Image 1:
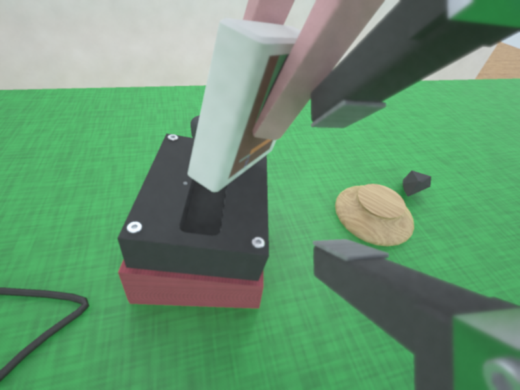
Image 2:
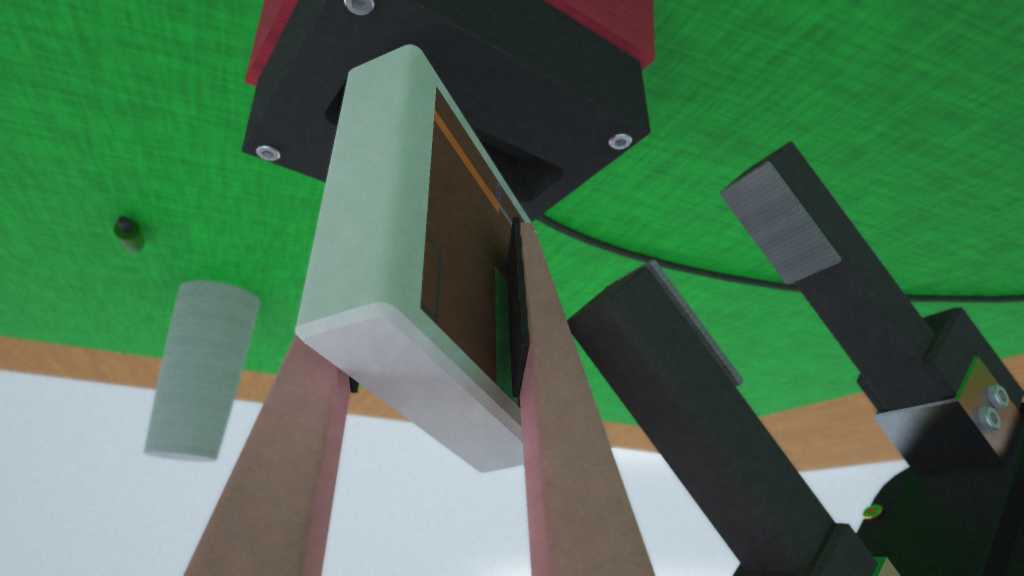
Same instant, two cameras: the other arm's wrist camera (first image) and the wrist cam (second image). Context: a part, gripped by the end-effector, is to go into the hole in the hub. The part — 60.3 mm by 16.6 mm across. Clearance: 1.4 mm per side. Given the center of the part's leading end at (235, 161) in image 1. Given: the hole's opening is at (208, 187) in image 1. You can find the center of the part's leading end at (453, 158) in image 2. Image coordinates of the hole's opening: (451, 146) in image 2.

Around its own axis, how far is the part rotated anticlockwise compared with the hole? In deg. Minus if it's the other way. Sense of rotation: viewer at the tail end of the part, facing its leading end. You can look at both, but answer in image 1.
-30
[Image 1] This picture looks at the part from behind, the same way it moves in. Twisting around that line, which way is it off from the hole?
Clockwise.
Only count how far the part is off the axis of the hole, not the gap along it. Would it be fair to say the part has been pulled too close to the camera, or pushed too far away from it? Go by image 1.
pushed
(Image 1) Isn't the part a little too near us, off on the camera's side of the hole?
No
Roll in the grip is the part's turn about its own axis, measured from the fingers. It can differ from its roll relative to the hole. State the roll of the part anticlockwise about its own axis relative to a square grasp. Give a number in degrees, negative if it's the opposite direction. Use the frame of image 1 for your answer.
31
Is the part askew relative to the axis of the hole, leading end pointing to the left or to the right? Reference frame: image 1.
left
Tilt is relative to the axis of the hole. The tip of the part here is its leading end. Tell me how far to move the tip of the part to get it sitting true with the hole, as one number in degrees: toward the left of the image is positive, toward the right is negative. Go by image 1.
-8°
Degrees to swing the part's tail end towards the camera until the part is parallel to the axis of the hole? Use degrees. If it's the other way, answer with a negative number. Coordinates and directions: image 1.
5
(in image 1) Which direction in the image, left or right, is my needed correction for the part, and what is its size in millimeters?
Left, 12.3 mm
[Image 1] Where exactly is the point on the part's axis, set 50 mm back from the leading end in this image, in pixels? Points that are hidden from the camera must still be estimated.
(268, 65)
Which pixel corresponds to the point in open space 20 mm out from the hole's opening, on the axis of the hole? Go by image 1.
(211, 158)
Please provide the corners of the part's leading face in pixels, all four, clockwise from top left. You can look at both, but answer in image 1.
(189, 176), (251, 139), (269, 151), (213, 192)
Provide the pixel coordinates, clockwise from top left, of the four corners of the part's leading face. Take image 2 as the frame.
(353, 71), (413, 45), (530, 226), (482, 241)
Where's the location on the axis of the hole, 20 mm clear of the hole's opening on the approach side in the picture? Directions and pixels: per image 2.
(449, 211)
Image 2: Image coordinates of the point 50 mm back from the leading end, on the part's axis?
(445, 345)
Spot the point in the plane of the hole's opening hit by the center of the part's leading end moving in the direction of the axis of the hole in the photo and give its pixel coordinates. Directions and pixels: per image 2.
(454, 109)
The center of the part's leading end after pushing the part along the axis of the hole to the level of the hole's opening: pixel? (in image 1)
(231, 182)
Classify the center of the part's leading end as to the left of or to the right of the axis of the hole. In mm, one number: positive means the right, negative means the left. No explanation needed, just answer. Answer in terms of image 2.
0.5
